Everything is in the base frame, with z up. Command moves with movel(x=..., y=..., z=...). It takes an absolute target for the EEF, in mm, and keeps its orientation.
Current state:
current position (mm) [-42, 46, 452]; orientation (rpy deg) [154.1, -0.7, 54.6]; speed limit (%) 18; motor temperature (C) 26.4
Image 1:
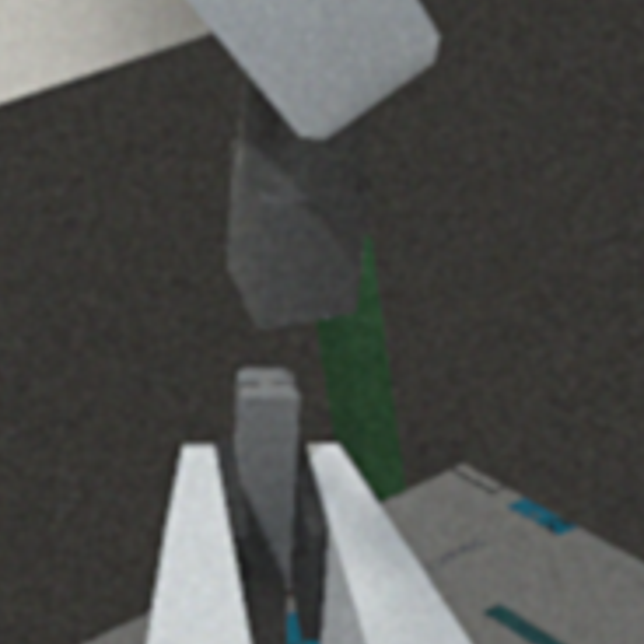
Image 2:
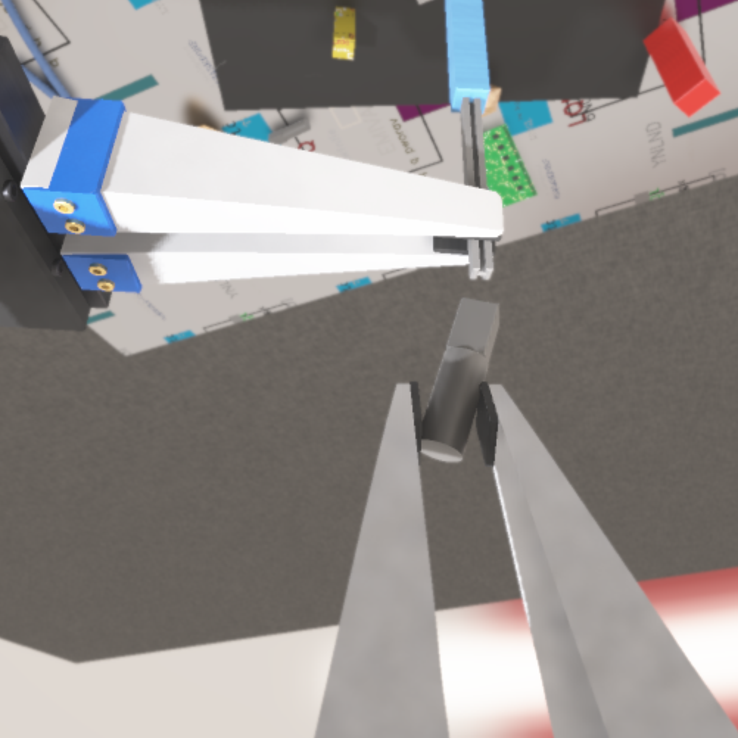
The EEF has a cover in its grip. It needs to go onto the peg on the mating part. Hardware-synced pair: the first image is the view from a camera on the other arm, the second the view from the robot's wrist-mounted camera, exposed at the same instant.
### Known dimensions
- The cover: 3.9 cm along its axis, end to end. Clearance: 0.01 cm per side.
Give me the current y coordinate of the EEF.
46 mm

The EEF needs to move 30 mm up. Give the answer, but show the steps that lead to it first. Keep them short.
Now at [-42, 46, 452]
Move by [0, 0, 30]
x: -42 + 0 = -42
y: 46 + 0 = 46
z: 452 + 30 = 482
So: movel(x=-42, y=46, z=482)
